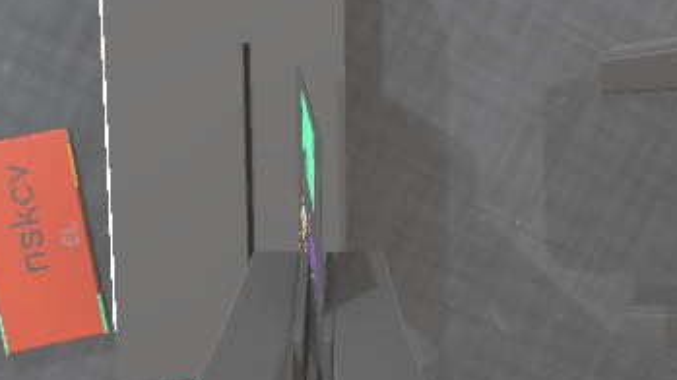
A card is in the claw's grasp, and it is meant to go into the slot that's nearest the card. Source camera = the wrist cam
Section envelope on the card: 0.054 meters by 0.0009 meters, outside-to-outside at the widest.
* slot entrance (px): (249, 166)
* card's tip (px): (300, 205)
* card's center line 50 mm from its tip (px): (310, 271)
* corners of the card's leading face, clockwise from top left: (295, 74), (300, 74), (305, 332), (300, 332)
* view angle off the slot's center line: 12.8 degrees
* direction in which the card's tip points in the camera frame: [-0.06, -0.15, 0.99]
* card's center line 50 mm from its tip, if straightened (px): (351, 275)
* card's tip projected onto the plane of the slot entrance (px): (274, 169)

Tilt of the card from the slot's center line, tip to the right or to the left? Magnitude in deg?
right, 7.4 degrees

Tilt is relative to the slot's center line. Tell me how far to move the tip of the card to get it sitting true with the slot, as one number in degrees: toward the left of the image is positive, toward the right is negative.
7.4°

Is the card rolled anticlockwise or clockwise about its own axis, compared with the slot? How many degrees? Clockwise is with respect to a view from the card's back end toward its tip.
0.0 degrees

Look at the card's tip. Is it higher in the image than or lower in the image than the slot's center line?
lower

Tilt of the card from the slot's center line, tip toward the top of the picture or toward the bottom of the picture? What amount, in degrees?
down, 0.9 degrees
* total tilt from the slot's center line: 7.5 degrees
